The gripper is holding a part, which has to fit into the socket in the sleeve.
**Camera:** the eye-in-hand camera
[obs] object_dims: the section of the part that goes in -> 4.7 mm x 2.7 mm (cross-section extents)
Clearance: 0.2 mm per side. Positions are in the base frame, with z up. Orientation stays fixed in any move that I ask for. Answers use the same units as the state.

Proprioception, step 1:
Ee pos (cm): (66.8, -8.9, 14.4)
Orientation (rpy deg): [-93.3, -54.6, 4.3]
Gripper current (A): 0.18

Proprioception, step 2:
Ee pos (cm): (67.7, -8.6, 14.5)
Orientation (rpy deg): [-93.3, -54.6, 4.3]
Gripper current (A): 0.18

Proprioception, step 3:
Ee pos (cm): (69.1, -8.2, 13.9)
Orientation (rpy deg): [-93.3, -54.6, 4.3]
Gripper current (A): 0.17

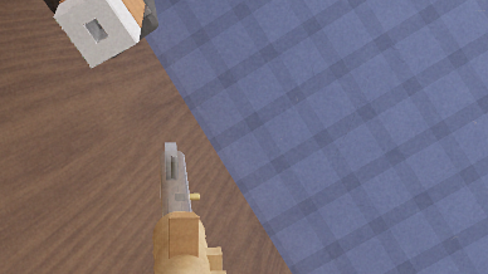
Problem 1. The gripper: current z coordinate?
13.9
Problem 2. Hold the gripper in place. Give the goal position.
(69.1, -8.2, 13.9)
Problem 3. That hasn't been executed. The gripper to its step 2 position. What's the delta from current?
(-1.4, -0.4, 0.6)
